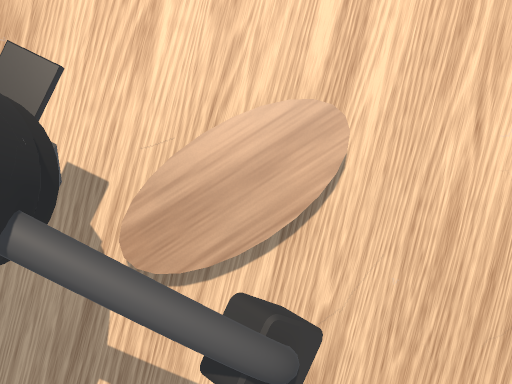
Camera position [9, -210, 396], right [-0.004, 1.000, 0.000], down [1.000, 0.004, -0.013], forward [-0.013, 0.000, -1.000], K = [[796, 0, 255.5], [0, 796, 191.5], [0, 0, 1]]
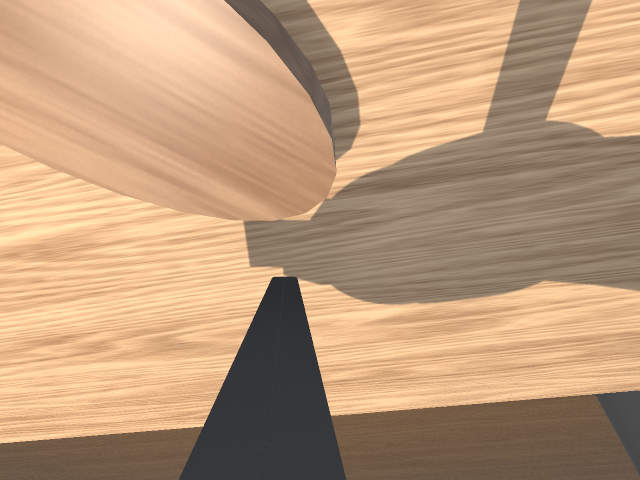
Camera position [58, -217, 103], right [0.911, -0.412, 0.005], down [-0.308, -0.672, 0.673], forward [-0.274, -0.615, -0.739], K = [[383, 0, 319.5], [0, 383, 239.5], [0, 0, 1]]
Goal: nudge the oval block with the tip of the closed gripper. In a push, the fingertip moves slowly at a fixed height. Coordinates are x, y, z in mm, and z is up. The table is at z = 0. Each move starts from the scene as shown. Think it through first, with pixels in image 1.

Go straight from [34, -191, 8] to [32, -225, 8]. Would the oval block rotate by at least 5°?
Center of mass: [235, 186]
Path: [294, 253] to [225, 248]
Looking along the push, its line passes 30 mm left of the center of mass.
Pushing on the left turns it clockwise.
Answer: Yes

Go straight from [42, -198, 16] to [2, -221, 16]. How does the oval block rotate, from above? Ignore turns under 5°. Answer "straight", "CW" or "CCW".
Center of mass: [235, 186]
Path: [281, 271] to [233, 186]
The line of the push goes through the center of mass.
That leaves almost no lever to turn it.
Answer: straight

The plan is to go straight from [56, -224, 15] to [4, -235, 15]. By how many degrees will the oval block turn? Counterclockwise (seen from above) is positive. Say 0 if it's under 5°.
Center of mass: [235, 186]
Path: [227, 299] to [202, 192]
Looking along the push, its line passes 16 mm left of the center of mass.
Pushing on the left turns it clockwise.
Answer: -26

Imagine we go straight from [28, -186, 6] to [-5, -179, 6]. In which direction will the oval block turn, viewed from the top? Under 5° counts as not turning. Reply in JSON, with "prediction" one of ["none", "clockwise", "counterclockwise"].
Center of mass: [235, 186]
Path: [304, 241] to [319, 172]
Looking along the push, its line passes 39 mm right of the center of mass.
Pushing on the right turns it counterclockwise.
Answer: {"prediction": "counterclockwise"}

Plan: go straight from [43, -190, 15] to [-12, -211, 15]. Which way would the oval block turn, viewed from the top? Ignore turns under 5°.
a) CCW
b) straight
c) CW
Center of mass: [235, 186]
Path: [297, 274] to [253, 158]
Looking along the push, its line passes 13 mm right of the center of mass.
Pushing on the right turns it counterclockwise.
Answer: a
